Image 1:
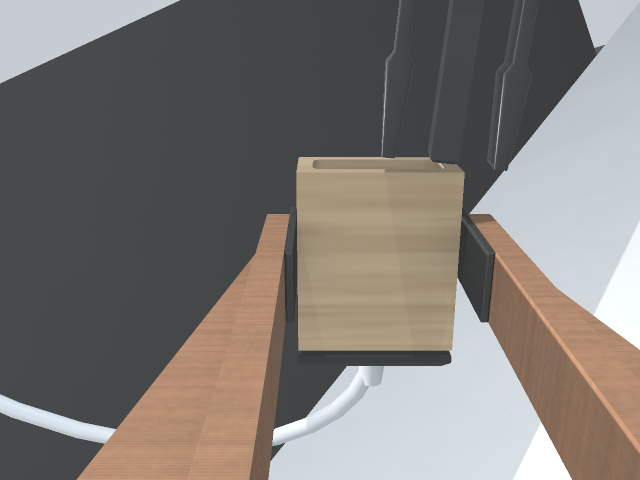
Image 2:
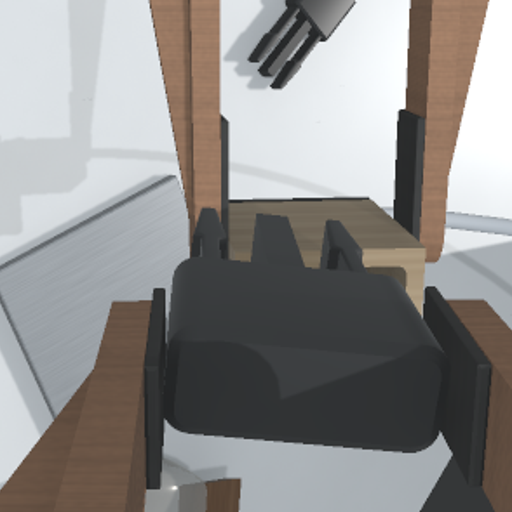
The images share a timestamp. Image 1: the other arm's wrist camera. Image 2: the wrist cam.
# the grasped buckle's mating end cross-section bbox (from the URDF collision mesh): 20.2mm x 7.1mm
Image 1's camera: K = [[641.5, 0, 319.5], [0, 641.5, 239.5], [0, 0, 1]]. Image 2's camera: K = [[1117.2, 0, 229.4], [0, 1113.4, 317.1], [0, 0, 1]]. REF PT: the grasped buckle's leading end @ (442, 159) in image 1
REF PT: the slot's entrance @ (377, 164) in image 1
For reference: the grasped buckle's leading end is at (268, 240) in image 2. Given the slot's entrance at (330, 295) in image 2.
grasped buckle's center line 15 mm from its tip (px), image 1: (457, 55)
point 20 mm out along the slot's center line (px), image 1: (380, 35)
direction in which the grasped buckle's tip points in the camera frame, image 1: [-0.09, 0.95, 0.31]
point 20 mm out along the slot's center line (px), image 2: (364, 345)
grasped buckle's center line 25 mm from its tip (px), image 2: (282, 296)
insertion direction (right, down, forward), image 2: [-0.12, -0.31, 0.94]
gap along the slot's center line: 2.4 mm
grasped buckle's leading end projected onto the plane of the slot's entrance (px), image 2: (265, 235)
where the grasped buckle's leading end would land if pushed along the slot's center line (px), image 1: (441, 175)
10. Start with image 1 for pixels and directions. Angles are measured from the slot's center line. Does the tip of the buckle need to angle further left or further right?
Further right
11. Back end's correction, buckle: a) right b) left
b
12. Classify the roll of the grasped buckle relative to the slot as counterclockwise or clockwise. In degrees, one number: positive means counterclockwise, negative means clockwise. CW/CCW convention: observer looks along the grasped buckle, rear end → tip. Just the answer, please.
-6
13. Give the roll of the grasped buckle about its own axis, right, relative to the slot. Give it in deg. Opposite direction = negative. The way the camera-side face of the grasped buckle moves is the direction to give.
-6
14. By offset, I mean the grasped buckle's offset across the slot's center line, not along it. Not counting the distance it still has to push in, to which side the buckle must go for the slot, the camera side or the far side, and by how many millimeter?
To the far side, 7.3 mm.
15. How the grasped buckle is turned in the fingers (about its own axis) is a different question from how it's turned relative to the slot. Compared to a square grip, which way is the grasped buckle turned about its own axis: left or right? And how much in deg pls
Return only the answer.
left, 6 deg
